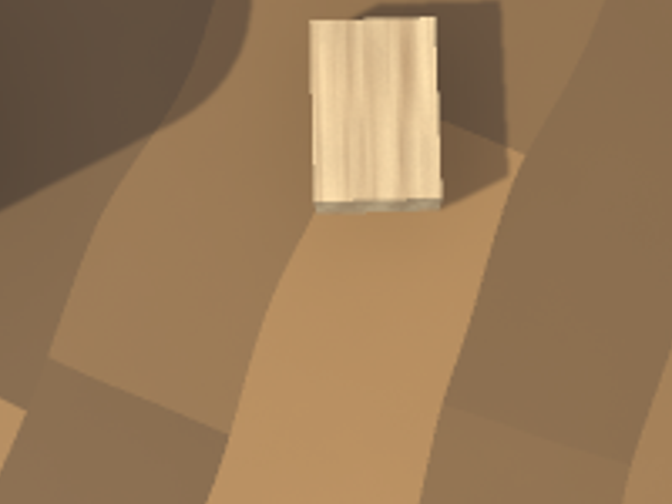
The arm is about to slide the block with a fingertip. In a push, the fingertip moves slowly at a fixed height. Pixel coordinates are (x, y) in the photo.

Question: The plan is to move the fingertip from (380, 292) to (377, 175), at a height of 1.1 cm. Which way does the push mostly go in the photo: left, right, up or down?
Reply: up

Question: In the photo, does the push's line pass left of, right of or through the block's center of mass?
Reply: Through it

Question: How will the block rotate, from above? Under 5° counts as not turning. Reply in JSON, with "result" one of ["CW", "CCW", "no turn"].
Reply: {"result": "no turn"}
